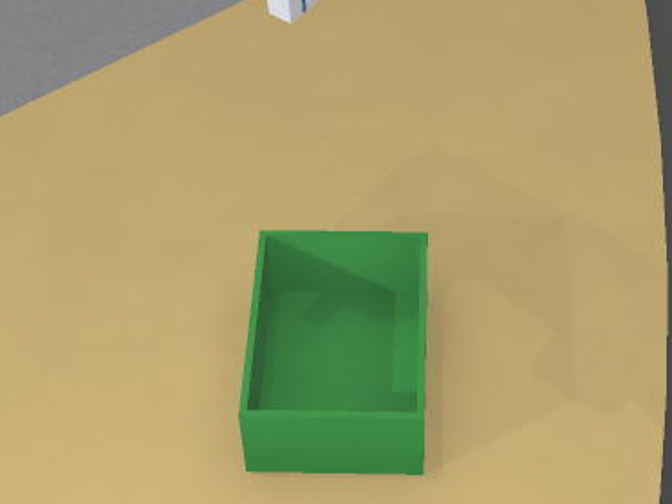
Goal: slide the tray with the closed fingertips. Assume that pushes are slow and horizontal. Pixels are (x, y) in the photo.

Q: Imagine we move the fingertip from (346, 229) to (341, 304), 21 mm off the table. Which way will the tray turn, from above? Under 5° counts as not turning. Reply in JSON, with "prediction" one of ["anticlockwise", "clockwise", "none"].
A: {"prediction": "none"}

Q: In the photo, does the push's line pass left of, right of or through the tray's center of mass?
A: Through it

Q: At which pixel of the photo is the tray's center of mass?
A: (339, 356)

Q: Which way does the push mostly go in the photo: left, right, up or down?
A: down
